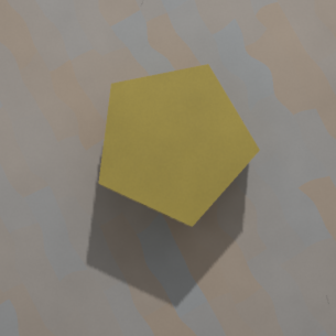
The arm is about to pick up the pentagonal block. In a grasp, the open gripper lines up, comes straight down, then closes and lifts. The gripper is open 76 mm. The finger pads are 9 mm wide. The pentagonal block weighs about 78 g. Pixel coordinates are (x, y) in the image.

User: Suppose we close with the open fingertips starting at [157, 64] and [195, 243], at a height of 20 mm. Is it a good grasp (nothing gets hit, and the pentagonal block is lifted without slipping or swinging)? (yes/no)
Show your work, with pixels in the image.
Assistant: Way in: clear.
The fingers overlap it by 10 mm from their tips.
Width at the pads: 62 mm
Once gripped, the pads press on it head-on.
Weight: about 78 g
Center of mass: [173, 144], 3 mm horizontally from the middle of where it's gripped
The pads can hold that.
Answer: yes
